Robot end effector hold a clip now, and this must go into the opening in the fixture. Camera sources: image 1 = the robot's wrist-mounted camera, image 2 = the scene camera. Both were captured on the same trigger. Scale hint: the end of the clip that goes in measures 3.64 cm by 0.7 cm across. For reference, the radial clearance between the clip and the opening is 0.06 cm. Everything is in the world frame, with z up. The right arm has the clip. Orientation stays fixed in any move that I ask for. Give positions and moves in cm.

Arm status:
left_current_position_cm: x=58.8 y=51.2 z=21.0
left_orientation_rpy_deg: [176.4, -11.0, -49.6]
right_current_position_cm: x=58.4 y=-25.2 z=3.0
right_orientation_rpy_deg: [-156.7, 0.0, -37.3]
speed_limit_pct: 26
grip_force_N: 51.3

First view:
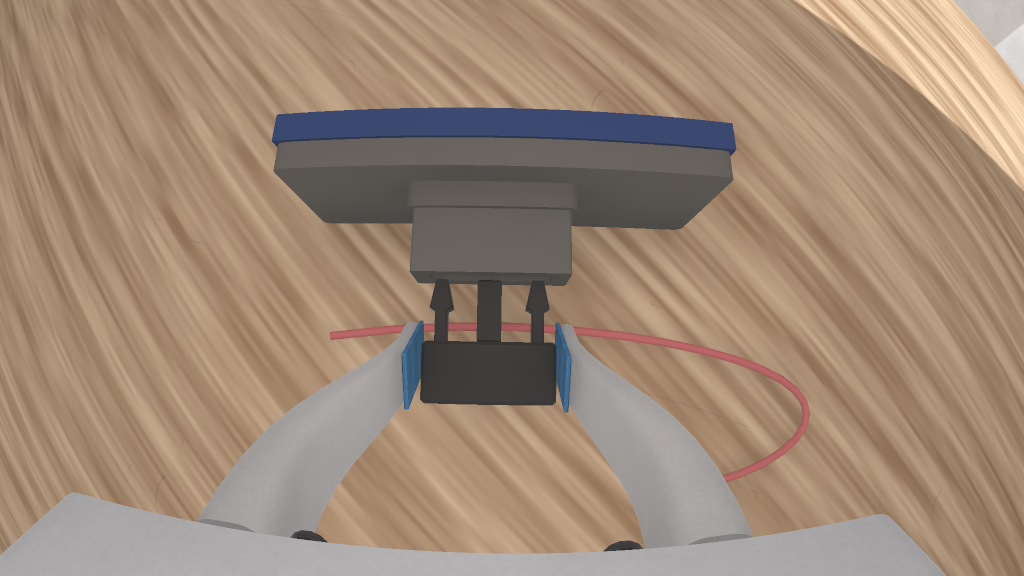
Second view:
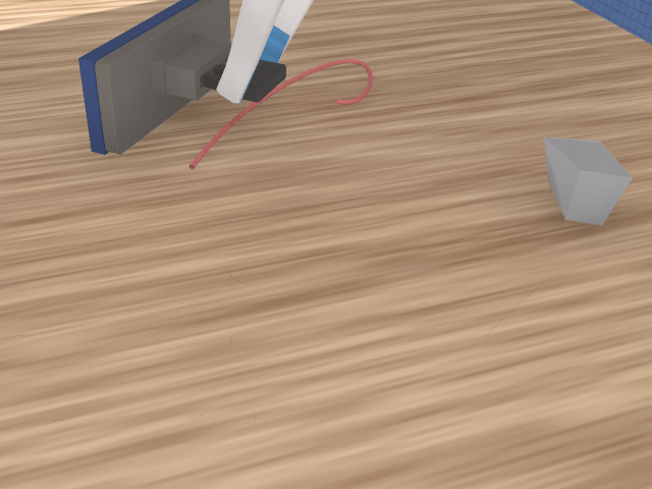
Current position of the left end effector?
x=58.8 y=51.2 z=21.0
